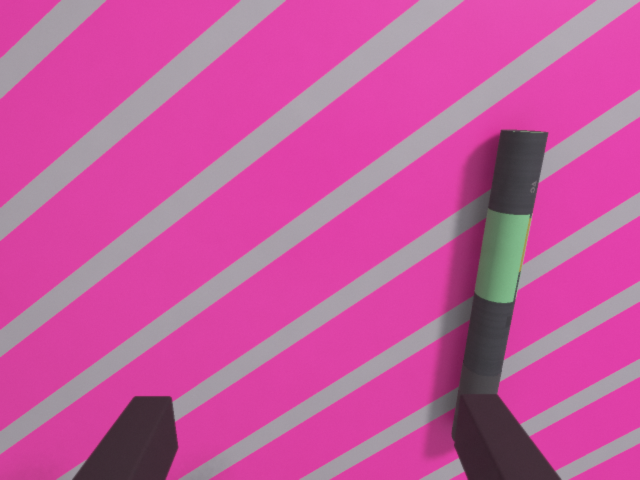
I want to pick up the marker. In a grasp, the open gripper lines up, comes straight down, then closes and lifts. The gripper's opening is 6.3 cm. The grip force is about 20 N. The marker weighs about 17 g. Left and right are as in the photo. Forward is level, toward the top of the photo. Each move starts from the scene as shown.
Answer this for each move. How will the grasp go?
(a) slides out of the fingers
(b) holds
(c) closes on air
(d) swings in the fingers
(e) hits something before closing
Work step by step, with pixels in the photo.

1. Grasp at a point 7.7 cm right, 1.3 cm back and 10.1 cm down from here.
Open fingertips: (414, 287) and (549, 286)
Their height above the table: -1.2 cm
Way in: a finger hits the table at (568, 282).
Answer: e

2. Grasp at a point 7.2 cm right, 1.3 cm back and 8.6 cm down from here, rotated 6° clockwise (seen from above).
Open fingertips: (410, 293) and (554, 307)
Their height above the table: 0.4 cm
Way in: clear.
The fingers overlap it by 1.2 cm from their tips.
Width at the pads: 1.6 cm
Once gripped, the pads press on it head-on.
Weight: about 17 g
Center of mass: (493, 304), 0.1 cm horizontally from the middle of where it's gripped
The pads can hold that.
Answer: b
